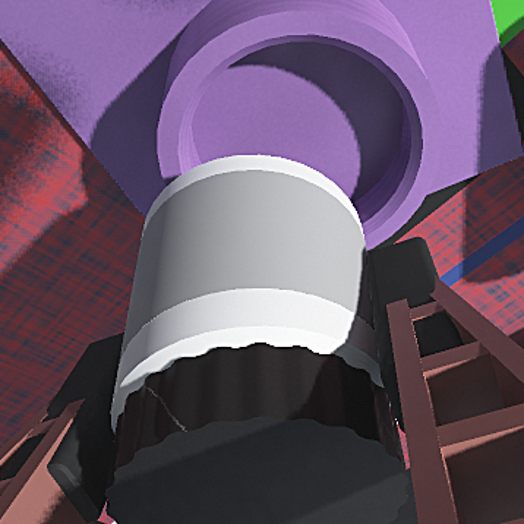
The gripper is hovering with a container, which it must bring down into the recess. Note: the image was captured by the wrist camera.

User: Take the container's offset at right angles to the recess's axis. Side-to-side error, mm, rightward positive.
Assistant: -11.0 mm

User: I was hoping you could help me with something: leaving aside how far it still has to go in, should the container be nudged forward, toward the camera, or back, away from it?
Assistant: forward
